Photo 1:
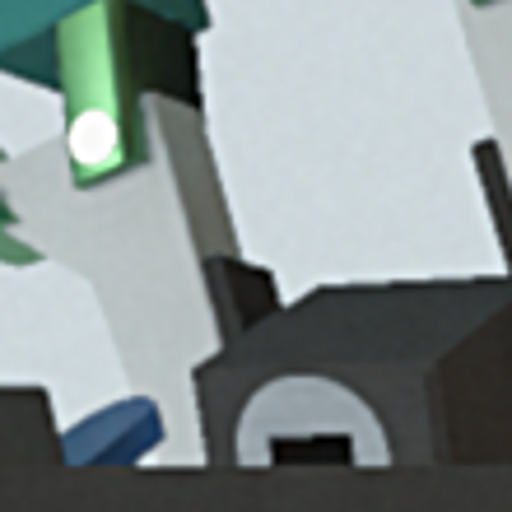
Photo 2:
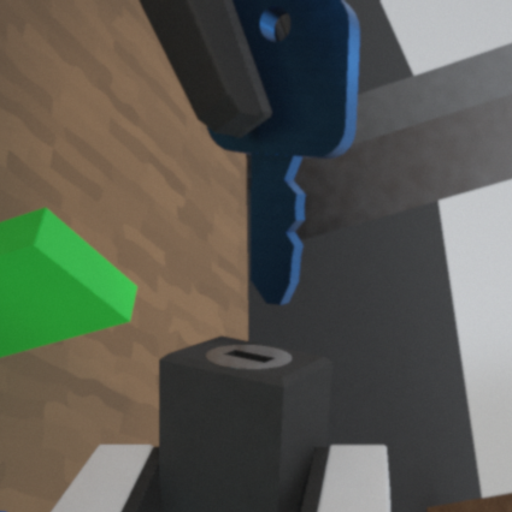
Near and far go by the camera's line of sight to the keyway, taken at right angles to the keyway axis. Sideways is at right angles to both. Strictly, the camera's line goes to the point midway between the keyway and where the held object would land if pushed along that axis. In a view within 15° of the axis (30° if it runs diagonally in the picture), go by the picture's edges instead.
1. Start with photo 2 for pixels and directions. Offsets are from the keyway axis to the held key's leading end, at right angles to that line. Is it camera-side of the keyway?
Yes.
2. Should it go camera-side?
No.
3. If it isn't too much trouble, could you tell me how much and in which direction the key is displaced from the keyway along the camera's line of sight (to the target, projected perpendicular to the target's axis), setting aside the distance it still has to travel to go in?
10.3 mm toward the camera
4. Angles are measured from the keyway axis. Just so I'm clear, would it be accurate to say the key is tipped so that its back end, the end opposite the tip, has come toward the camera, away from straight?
No
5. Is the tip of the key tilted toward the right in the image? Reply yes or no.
yes
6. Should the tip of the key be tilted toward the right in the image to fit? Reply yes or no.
no
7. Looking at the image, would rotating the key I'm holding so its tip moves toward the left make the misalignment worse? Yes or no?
No
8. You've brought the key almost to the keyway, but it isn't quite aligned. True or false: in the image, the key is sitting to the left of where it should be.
False
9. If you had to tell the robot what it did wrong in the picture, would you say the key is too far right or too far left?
I'd say it's too far right.
